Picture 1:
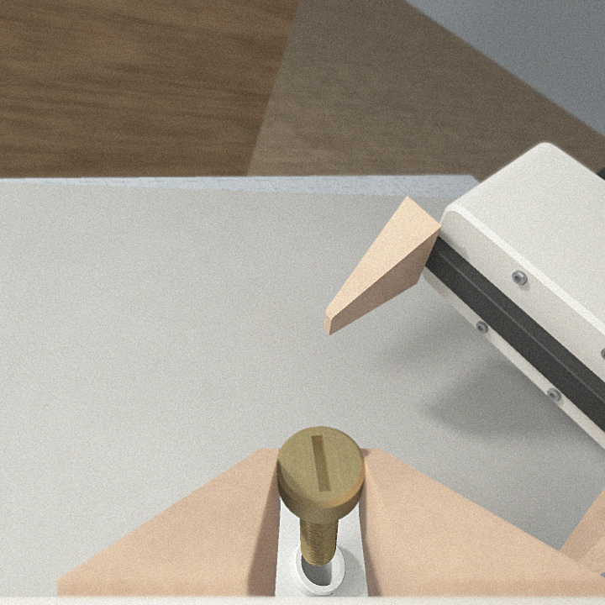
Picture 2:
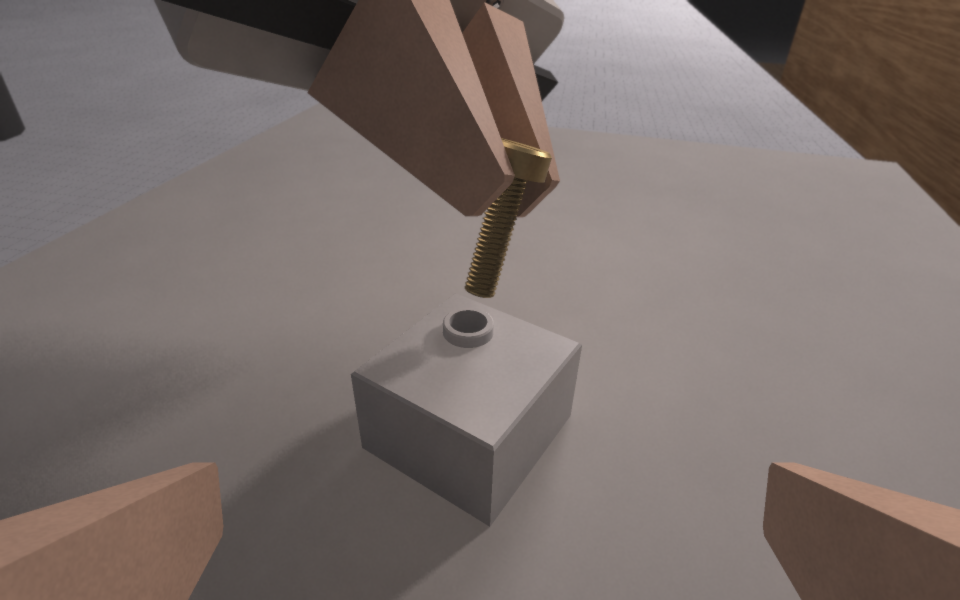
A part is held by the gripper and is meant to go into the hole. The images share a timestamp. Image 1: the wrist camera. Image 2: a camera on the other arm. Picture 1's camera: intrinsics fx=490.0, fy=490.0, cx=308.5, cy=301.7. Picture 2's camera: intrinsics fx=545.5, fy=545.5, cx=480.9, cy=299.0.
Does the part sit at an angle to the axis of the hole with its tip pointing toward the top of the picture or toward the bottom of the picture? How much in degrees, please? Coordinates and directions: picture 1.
Down, 0.7 degrees
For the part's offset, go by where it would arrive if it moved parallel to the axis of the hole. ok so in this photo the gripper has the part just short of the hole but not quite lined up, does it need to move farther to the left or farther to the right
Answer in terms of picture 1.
farther to the right
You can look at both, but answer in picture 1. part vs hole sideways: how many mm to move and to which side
3.4 mm, right
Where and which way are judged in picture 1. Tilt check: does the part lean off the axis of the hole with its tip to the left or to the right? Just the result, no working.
Right
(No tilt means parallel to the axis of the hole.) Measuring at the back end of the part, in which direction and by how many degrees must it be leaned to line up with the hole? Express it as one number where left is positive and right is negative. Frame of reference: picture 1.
-19.9°
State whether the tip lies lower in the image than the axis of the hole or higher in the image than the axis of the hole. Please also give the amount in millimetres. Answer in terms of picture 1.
Higher, 0.4 mm
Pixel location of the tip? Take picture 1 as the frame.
(318, 547)
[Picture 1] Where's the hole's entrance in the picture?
(320, 563)
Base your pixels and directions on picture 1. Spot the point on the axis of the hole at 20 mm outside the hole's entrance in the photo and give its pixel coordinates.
(355, 529)
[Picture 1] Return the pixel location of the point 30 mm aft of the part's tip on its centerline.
(320, 480)
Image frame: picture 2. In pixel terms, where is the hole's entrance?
(468, 321)
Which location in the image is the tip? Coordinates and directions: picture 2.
(479, 292)
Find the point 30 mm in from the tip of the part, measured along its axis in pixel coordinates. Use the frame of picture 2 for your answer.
(512, 172)
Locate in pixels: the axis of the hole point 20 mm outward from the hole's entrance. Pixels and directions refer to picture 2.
(469, 252)
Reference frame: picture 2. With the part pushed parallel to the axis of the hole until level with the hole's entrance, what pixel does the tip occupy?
(478, 316)
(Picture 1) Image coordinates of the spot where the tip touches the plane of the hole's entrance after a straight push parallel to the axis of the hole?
(306, 559)
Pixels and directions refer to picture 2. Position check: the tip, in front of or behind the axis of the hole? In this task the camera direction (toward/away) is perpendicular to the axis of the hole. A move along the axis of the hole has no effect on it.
Behind
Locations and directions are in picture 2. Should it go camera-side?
Yes.
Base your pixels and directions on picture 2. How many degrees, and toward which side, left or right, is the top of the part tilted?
13.8 degrees, right
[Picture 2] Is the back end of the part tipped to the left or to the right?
right
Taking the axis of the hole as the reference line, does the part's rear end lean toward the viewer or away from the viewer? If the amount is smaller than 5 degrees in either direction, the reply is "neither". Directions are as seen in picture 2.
Away
